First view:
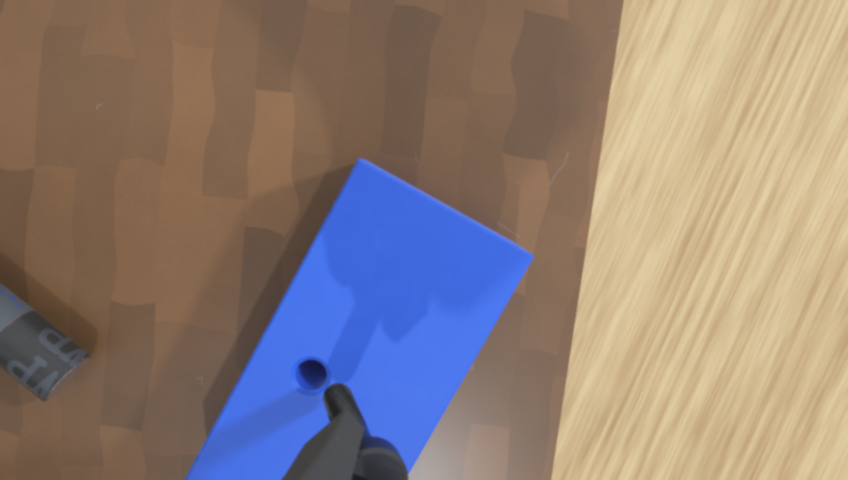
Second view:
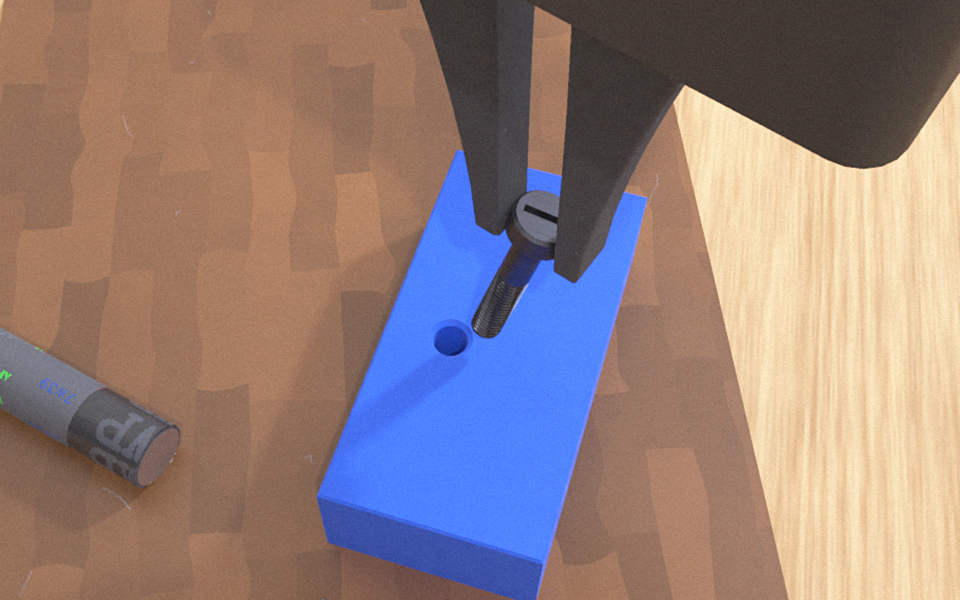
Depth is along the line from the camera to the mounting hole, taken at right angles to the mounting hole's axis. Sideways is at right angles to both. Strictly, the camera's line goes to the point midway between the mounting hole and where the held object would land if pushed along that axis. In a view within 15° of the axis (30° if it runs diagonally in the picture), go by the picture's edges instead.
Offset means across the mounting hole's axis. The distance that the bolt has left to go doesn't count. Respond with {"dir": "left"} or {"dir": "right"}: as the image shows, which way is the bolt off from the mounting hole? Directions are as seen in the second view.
{"dir": "right"}

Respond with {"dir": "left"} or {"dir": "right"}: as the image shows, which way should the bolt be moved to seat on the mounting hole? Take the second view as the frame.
{"dir": "left"}

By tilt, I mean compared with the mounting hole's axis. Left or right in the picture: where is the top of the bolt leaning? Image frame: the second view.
Right

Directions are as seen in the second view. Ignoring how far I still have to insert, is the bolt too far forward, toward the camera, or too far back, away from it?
It's too far forward.

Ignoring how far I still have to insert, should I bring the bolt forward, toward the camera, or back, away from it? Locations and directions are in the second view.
I should bring it back.
